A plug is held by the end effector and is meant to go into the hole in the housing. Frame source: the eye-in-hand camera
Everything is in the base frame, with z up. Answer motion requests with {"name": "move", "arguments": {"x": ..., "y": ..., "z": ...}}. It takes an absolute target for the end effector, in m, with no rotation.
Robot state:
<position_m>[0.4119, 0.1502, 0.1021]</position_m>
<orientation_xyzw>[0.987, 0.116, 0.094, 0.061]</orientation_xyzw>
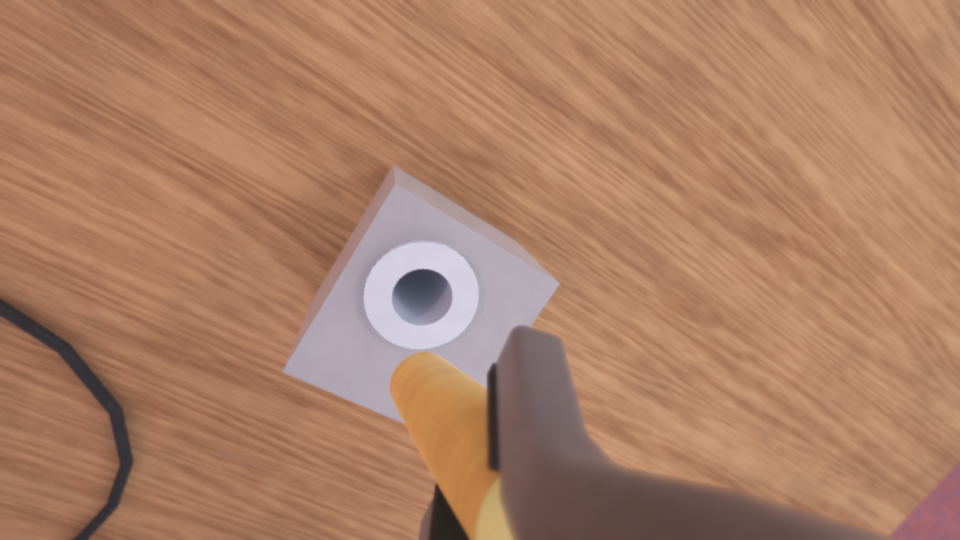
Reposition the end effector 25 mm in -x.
{"name": "move", "arguments": {"x": 0.3869, "y": 0.1502, "z": 0.1021}}
